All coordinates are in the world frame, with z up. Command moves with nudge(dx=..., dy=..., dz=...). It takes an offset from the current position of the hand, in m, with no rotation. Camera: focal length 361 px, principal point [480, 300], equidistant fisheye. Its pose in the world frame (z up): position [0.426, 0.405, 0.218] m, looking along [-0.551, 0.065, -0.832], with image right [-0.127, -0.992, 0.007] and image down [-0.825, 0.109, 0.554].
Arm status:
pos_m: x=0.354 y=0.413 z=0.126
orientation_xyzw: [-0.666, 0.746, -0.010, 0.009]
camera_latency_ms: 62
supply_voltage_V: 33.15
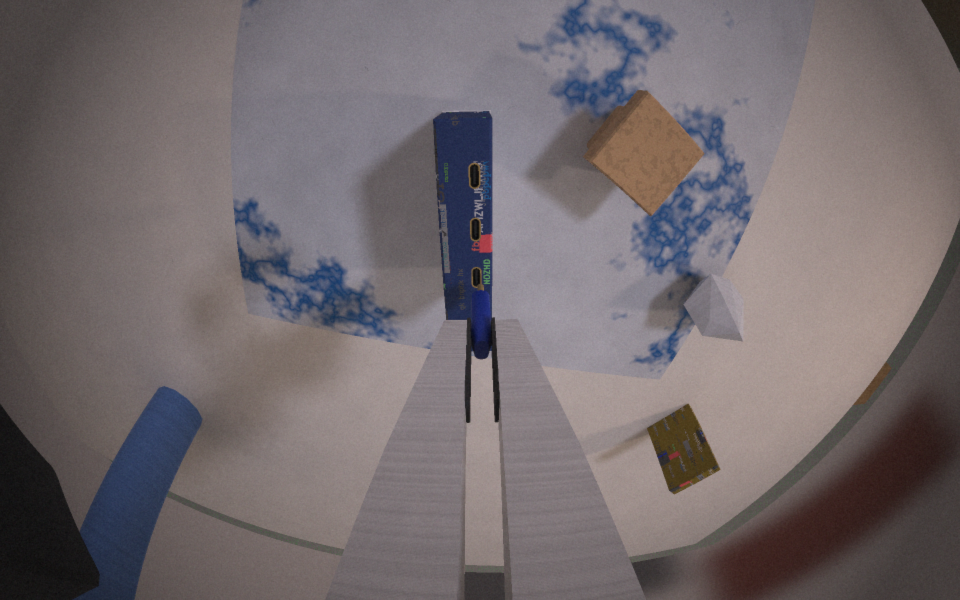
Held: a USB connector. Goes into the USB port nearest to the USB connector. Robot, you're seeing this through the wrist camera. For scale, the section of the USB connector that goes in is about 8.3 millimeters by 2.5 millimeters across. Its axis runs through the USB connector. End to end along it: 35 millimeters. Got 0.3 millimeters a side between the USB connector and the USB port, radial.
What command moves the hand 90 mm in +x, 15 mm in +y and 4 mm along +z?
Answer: nudge(dx=0.090, dy=0.015, dz=0.004)
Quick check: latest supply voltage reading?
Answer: 33.15 V
